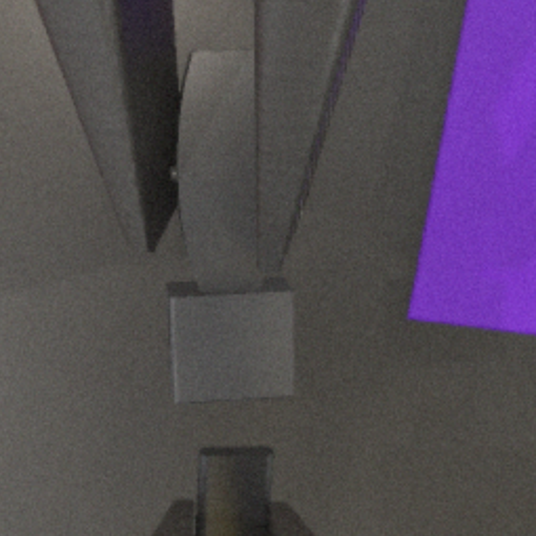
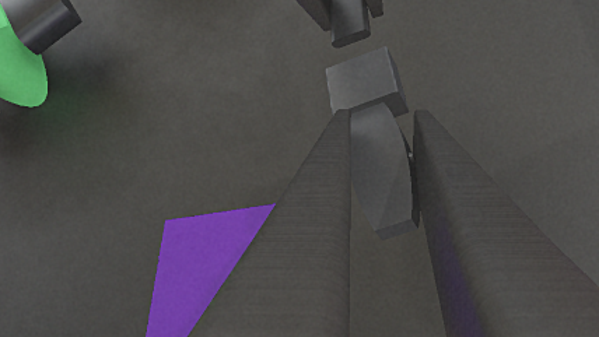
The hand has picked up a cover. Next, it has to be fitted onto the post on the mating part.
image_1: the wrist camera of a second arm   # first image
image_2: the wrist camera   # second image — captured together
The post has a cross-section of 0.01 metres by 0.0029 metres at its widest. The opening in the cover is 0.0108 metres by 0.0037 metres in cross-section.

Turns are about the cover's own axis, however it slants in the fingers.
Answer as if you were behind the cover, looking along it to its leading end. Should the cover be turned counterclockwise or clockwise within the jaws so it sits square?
clockwise
